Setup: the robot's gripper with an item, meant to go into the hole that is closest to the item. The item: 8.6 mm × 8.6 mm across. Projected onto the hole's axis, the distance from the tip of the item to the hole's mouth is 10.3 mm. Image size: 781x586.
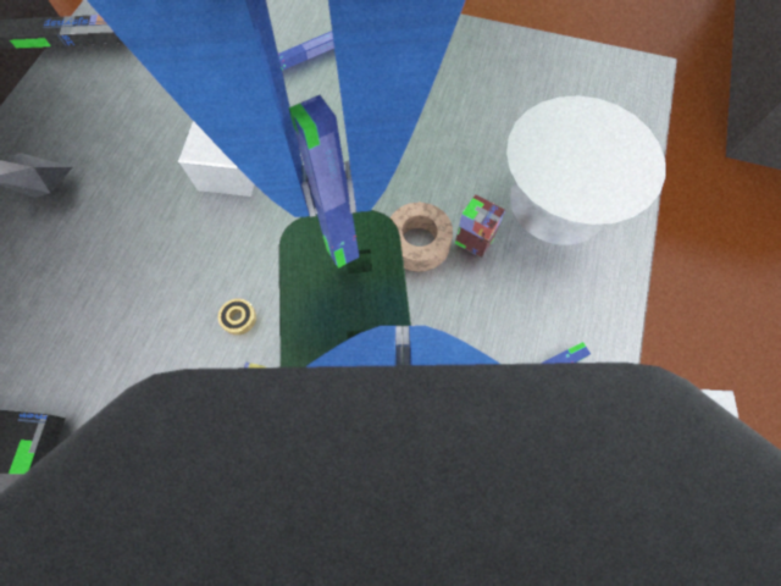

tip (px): [343, 253]
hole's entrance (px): [359, 261]
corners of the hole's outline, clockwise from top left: [345, 251], [370, 249], [372, 271], [347, 273]
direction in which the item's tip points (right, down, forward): [0.02, 0.44, 0.90]
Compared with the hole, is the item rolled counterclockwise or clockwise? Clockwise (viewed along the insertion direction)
counterclockwise
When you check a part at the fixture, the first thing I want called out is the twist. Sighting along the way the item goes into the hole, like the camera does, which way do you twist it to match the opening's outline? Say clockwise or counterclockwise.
clockwise
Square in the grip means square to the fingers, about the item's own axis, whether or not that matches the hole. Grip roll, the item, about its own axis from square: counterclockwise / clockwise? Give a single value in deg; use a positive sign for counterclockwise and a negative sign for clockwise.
24.9
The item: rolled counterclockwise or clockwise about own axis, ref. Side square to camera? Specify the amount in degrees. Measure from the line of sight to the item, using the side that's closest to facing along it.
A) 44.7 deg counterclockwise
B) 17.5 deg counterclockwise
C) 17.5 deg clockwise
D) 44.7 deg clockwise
B
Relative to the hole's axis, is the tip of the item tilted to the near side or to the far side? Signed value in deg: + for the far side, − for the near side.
-4.0
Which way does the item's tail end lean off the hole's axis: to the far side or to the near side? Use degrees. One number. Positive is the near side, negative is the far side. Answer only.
-4.0
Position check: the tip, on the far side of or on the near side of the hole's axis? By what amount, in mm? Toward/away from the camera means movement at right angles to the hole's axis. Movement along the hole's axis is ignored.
near side, 0.7 mm
